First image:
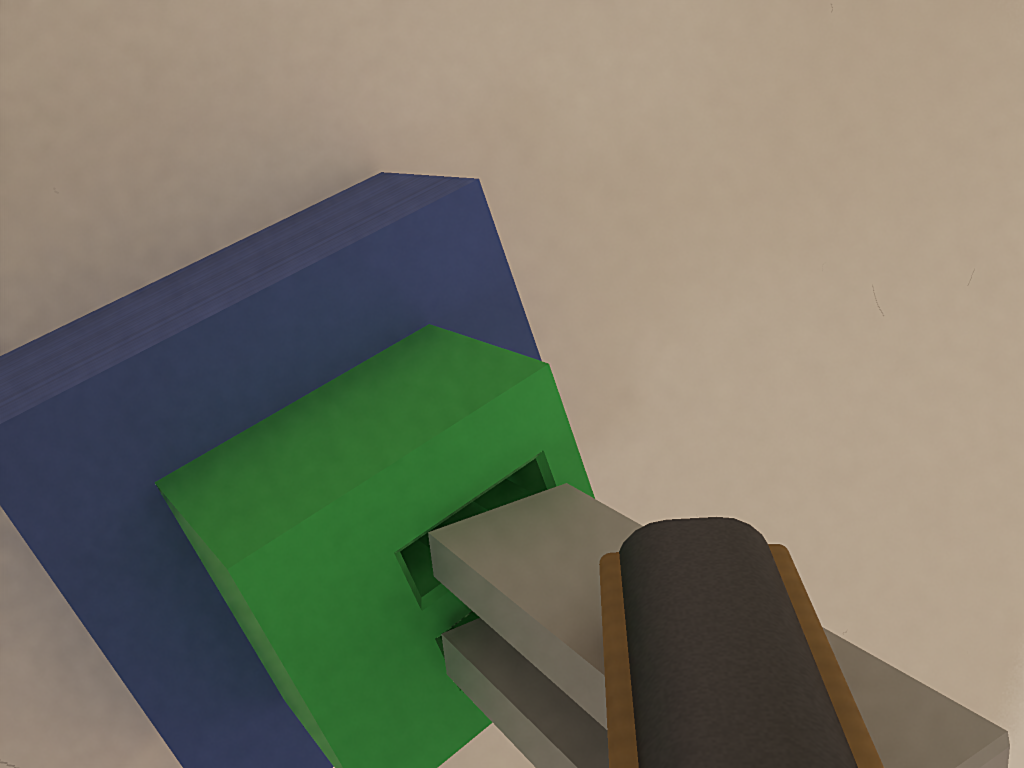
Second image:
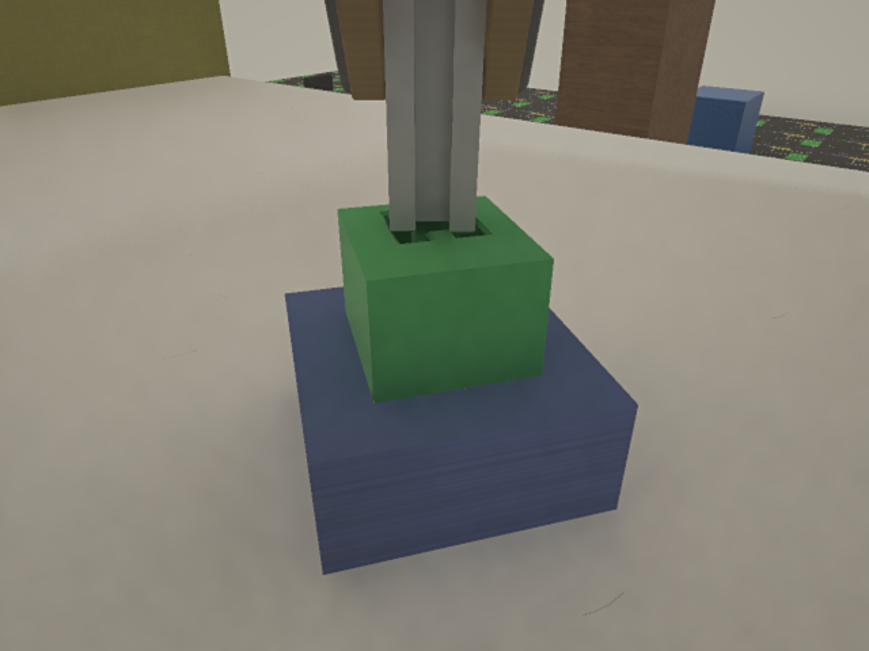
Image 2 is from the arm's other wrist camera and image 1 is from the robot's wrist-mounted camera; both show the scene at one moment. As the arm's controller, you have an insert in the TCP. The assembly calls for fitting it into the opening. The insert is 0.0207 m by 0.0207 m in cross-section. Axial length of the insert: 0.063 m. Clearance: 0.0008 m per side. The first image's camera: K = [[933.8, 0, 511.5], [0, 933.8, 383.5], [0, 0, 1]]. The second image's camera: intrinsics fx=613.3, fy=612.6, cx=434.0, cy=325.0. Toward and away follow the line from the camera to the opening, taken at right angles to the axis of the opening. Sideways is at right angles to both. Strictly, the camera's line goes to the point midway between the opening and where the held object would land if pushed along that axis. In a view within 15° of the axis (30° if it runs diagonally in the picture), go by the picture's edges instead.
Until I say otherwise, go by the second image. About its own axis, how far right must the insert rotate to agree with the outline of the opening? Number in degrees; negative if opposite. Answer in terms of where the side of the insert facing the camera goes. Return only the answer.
15.3

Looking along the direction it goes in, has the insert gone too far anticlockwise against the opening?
No

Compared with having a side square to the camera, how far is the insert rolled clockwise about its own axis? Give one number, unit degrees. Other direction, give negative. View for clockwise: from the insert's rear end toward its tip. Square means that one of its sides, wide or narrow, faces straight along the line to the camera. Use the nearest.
-0.1

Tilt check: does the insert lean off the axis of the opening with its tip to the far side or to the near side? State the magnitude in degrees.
2.4° to the far side

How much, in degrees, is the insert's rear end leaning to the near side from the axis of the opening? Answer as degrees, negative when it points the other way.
2.4

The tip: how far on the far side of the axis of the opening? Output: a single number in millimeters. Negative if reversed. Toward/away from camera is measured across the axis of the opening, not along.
-1

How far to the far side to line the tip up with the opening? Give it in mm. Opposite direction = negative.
1

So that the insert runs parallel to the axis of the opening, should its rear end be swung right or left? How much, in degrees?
0.7° left

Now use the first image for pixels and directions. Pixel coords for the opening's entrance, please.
[501, 571]

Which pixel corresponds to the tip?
[504, 575]

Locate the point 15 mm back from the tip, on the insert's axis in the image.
[570, 626]

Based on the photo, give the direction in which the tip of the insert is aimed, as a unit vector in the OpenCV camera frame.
[-0.52, -0.23, 0.82]

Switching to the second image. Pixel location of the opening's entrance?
[433, 222]

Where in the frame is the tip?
[432, 217]

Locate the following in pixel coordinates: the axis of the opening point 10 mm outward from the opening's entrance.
[433, 184]

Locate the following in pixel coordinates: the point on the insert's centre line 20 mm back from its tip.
[433, 139]

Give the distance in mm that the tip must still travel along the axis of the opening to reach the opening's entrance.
2 mm

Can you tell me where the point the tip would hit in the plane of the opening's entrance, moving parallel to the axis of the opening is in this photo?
[432, 223]

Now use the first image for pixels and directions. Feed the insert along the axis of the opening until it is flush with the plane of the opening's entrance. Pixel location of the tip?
[498, 570]

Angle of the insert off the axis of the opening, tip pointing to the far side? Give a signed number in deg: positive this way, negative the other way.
1.0

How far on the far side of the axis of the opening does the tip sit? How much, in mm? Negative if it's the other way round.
-1
